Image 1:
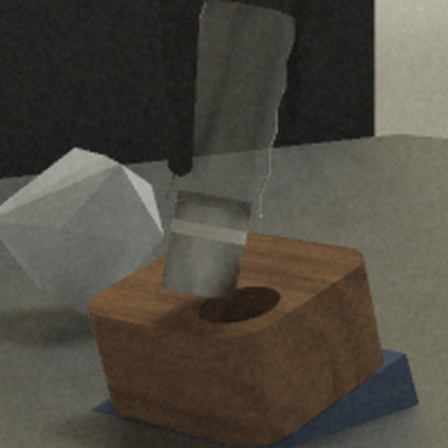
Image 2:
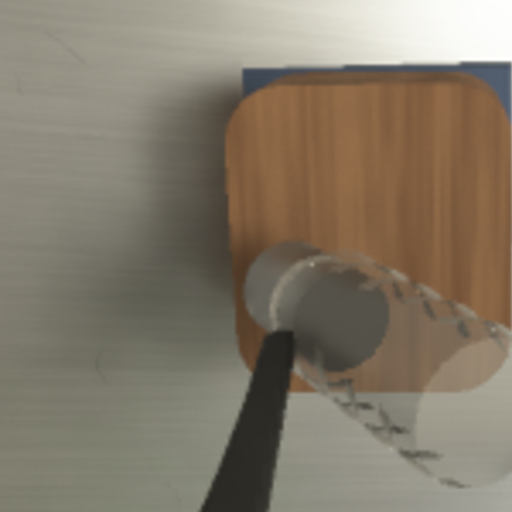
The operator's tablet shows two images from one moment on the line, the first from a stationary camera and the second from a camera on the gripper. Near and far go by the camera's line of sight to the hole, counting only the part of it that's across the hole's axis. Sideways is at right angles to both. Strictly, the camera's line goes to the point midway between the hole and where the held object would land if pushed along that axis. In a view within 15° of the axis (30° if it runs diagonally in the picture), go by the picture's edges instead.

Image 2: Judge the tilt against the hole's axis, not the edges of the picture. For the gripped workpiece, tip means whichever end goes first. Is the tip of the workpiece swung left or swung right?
It's swung left.
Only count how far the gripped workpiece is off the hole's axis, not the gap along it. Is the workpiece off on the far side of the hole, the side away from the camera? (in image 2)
No
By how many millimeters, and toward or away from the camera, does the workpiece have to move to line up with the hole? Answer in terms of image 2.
4.5 mm away from the camera.
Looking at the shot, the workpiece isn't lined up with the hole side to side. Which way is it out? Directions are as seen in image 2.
Left
